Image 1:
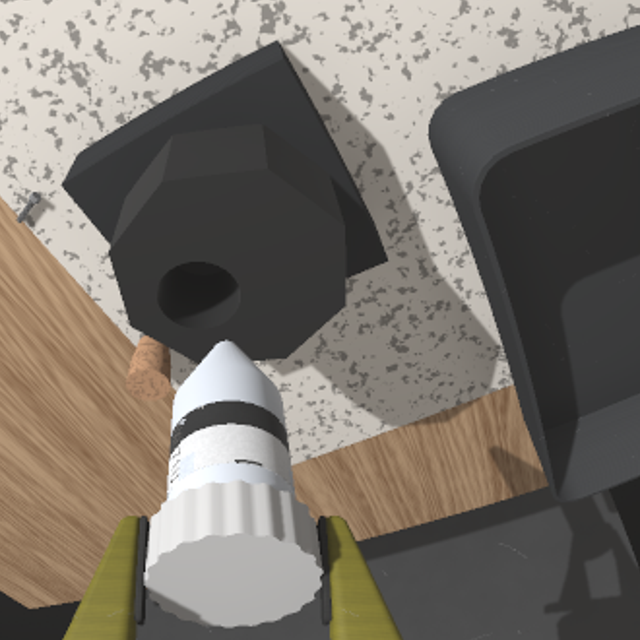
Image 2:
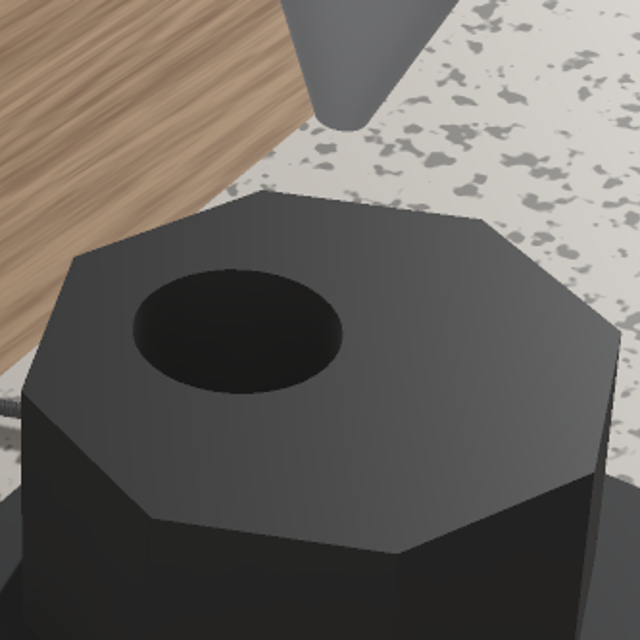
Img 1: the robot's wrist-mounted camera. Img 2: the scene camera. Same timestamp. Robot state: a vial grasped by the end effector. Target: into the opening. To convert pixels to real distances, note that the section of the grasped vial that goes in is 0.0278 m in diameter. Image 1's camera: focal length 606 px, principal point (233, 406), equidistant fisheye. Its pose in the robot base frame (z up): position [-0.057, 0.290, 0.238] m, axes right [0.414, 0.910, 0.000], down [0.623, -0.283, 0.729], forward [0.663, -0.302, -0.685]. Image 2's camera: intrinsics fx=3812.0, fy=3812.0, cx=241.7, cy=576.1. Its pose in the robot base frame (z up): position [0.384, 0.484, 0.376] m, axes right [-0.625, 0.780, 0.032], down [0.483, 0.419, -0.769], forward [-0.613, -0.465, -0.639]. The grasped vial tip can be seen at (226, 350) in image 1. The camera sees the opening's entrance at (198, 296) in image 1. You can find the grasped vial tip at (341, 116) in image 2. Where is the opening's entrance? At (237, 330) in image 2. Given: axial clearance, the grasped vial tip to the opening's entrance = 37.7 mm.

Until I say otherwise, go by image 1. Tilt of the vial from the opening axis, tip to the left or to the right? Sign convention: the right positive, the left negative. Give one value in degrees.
-1.3
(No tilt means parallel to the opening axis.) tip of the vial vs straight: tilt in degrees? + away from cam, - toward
+5.6°
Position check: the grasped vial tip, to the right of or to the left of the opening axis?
Right
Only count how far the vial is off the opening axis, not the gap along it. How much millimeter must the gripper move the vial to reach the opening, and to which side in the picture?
9.2 mm to the left
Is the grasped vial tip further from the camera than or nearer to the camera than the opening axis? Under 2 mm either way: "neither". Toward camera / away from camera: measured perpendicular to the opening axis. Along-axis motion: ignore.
Nearer
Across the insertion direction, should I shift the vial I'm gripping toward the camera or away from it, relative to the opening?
I should shift it away from the camera.
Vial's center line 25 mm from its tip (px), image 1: (228, 409)
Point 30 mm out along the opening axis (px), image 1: (194, 355)
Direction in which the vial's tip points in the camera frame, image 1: [-0.03, -0.66, 0.75]
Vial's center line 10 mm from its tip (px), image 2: (353, 50)
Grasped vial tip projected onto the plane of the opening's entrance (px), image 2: (327, 353)
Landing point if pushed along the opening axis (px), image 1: (227, 275)
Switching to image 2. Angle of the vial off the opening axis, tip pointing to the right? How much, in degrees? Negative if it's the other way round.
-5.7
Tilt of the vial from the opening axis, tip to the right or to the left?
Left
